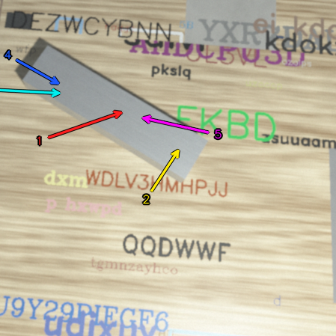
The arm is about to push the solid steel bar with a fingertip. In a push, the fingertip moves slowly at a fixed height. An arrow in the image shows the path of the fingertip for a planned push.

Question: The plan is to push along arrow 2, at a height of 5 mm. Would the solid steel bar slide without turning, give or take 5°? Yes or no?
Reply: No
